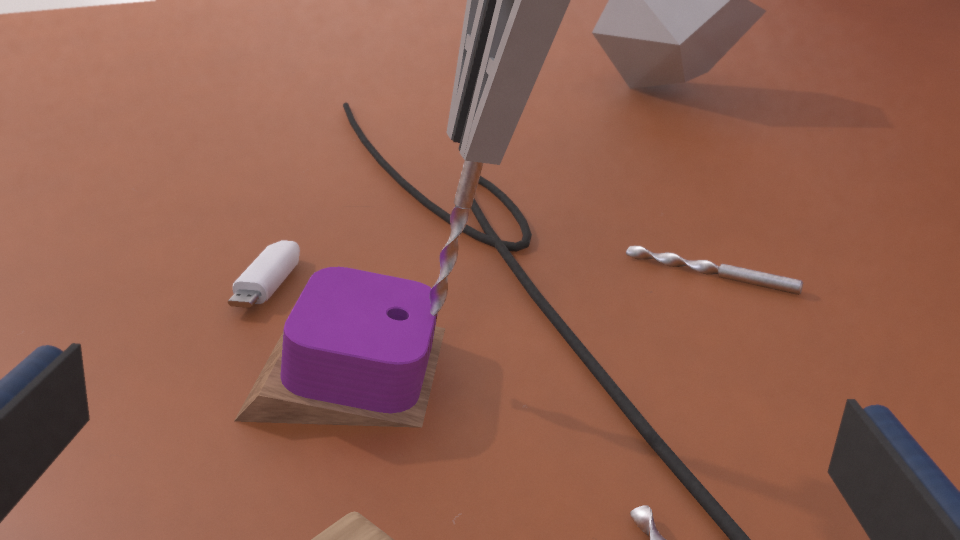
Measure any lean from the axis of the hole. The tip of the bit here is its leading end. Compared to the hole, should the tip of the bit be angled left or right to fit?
Right.
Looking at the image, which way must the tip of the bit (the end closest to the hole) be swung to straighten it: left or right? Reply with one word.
right
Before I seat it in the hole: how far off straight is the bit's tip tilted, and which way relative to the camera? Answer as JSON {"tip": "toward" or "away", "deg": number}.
{"tip": "toward", "deg": 2}
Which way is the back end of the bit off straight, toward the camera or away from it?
Away from the camera, by 2°.
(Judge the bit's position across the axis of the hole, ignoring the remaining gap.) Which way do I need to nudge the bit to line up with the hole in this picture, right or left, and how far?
Left, 9.3 mm
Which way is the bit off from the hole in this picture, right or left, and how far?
Right, 9.3 mm
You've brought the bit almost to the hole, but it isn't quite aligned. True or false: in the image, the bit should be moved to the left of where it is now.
True
